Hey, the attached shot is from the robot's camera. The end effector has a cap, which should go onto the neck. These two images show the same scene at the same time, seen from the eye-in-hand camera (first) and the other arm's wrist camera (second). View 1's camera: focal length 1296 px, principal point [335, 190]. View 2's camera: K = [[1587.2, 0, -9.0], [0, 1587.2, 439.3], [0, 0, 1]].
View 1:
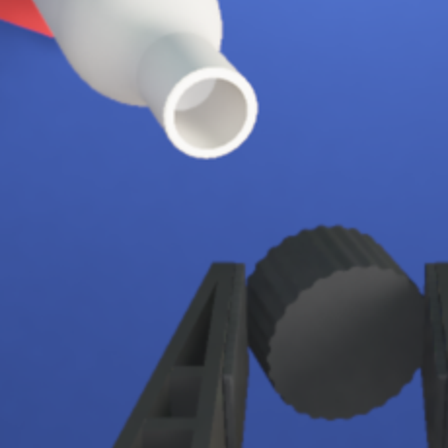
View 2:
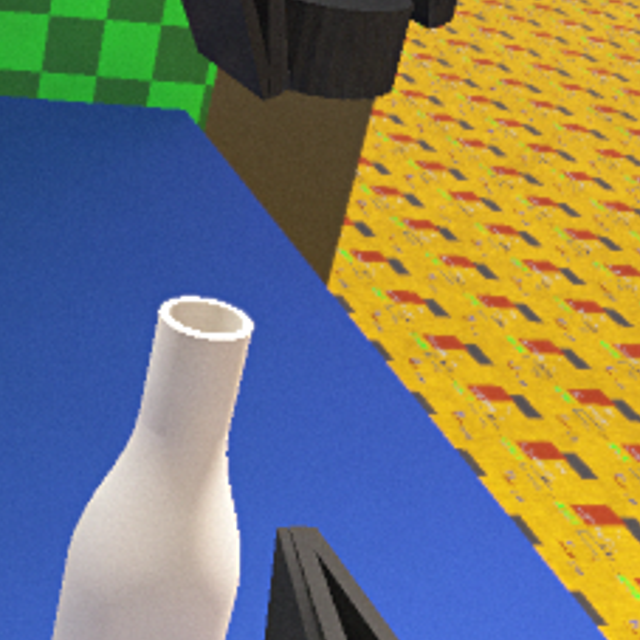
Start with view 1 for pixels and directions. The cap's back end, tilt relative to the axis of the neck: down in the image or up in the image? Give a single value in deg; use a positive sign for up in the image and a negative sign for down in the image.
1
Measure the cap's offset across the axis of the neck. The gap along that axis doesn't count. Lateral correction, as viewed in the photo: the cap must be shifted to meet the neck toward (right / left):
Left
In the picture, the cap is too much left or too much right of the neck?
Too much right
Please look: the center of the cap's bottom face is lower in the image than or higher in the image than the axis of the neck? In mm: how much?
Lower, 10.8 mm
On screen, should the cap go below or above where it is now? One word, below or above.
above
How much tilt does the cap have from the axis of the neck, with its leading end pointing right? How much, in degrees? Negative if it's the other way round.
0
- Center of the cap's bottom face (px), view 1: [318, 300]
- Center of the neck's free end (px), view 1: [211, 113]
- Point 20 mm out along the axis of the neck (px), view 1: [248, 161]
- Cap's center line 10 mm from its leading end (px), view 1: [344, 336]
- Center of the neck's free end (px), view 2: [206, 317]
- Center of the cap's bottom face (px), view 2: [314, 75]
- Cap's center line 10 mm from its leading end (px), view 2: [330, 6]
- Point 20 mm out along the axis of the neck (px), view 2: [231, 202]
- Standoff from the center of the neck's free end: 44.2 mm
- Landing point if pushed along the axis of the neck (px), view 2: [251, 345]
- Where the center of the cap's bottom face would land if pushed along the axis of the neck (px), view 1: [225, 173]
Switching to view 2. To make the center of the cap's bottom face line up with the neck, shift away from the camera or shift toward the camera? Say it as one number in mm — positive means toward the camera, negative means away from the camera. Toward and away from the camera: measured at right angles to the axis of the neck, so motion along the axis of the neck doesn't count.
-7.4
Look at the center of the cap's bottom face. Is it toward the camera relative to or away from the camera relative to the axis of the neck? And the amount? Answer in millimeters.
Toward, 7.4 mm
